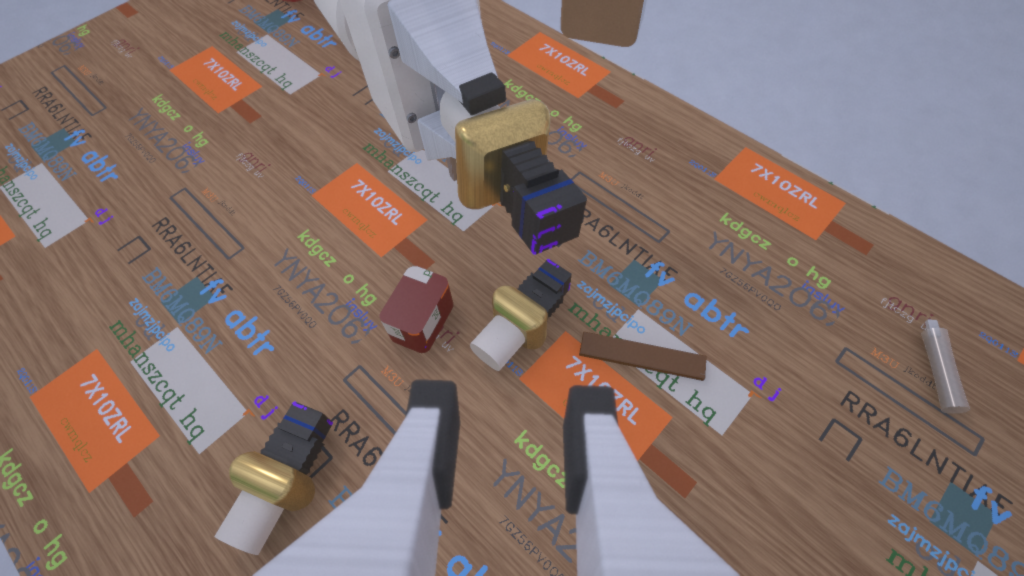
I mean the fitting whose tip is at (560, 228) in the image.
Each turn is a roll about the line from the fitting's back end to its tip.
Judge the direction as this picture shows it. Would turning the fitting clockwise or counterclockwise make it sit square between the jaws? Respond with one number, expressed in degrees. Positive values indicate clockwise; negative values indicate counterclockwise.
-6.9
